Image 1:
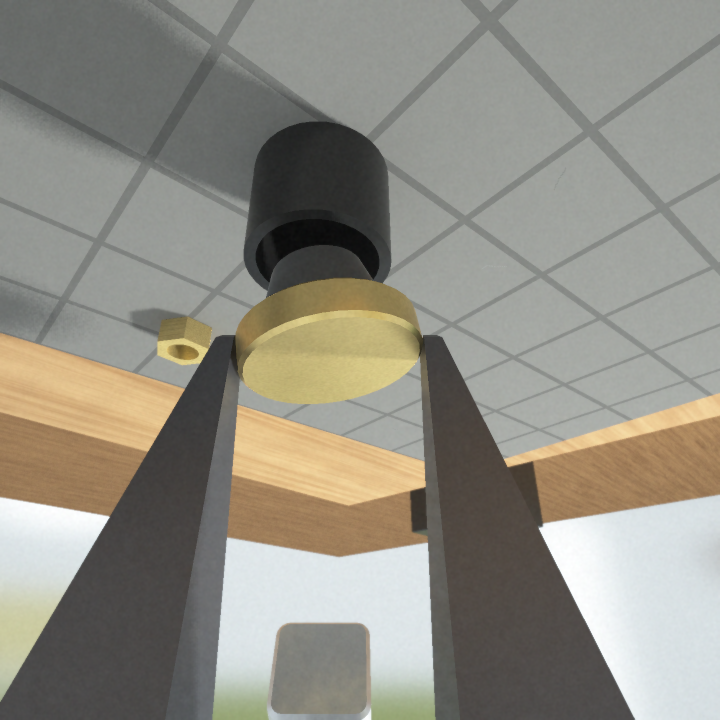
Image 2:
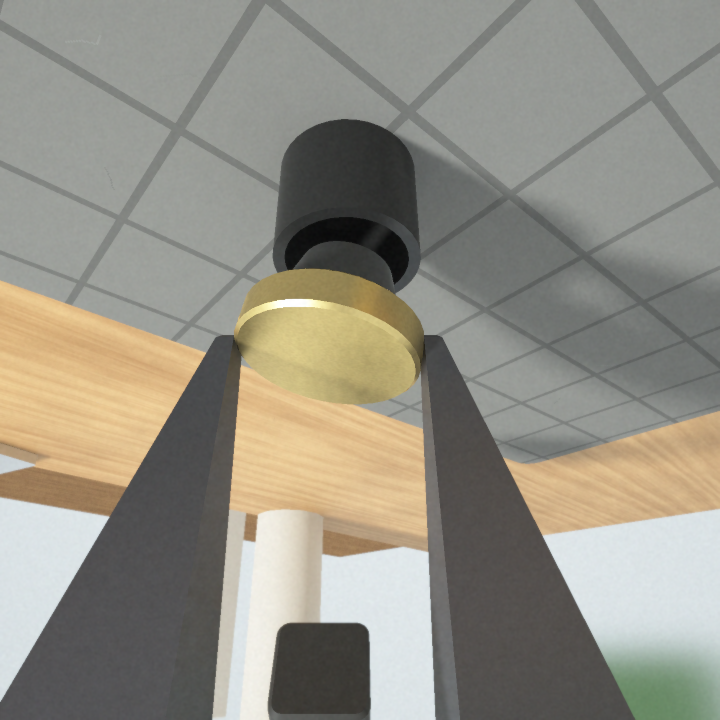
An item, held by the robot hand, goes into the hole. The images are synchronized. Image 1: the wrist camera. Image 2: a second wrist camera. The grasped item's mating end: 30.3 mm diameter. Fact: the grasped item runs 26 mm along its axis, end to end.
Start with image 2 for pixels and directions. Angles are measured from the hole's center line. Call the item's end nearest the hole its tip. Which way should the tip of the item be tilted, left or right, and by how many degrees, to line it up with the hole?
Left, 10 degrees

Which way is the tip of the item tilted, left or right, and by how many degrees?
Right, 10 degrees

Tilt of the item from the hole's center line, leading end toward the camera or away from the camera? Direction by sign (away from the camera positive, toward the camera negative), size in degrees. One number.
1

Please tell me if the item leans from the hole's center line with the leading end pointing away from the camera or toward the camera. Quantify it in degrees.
away, 1 degree
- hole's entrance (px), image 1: [317, 263]
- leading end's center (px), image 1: [317, 275]
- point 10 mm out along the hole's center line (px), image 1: [316, 295]
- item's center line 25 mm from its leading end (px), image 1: [332, 363]
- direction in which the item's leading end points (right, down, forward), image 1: [-0.17, -0.88, 0.44]
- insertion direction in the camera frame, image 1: [0.00, -0.88, 0.47]
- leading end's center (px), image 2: [346, 274]
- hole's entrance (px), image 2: [346, 262]
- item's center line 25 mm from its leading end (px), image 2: [326, 359]
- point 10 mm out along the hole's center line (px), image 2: [346, 294]
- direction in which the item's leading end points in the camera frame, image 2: [0.17, -0.85, 0.49]
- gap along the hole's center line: 3.9 mm
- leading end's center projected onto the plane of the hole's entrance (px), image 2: [346, 261]
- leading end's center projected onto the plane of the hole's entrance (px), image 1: [318, 263]
